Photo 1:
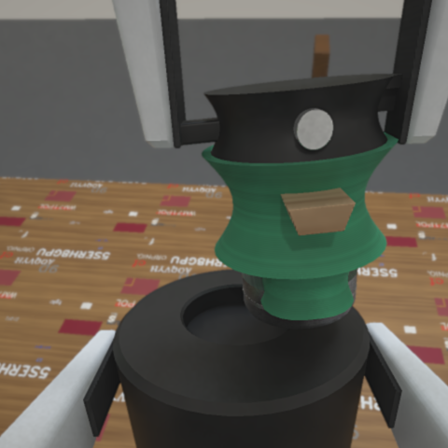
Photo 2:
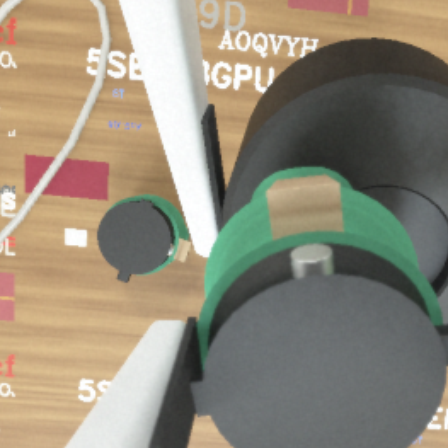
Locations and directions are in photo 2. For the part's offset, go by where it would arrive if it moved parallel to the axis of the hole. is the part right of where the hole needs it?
no
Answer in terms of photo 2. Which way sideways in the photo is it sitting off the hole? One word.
left
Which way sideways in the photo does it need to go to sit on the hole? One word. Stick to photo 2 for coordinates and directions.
right
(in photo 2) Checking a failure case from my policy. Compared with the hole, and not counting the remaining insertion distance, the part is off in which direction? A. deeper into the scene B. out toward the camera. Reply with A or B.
B
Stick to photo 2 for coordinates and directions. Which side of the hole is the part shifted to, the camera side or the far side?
The camera side, 5.7 mm.
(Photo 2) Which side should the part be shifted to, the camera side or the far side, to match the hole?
The far side, 5.7 mm.
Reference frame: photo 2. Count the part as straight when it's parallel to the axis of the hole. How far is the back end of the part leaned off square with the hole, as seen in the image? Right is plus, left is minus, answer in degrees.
4°
